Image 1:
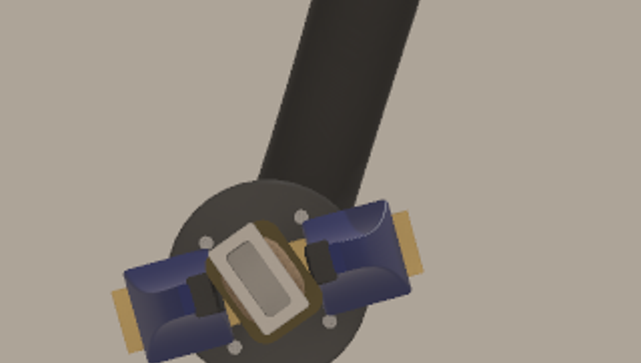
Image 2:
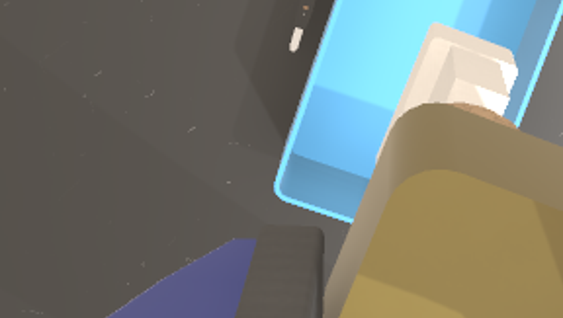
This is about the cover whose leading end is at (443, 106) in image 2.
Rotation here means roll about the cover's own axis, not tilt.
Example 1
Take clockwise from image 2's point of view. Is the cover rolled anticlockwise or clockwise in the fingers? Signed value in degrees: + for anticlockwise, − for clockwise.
-20
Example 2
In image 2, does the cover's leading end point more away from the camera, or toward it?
Away
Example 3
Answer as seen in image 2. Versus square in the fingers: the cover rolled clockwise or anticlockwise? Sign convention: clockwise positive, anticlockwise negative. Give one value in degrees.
20
